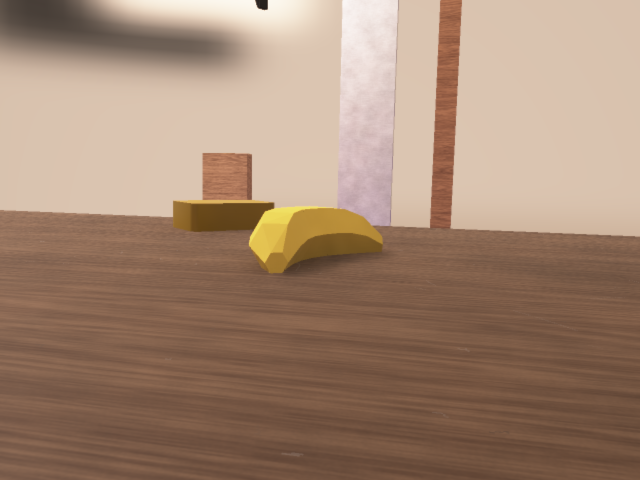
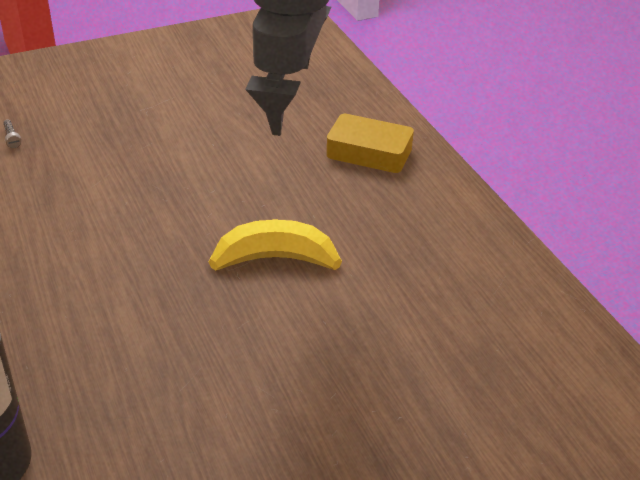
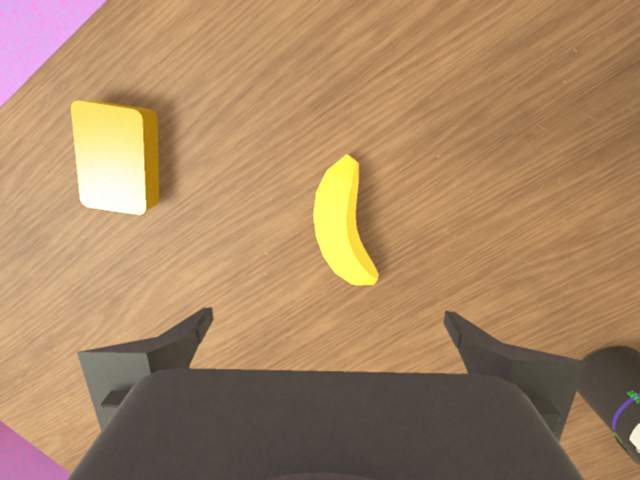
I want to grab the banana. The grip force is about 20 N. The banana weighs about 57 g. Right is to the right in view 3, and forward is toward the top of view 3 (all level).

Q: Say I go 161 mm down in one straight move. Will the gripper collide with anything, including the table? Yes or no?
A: Yes
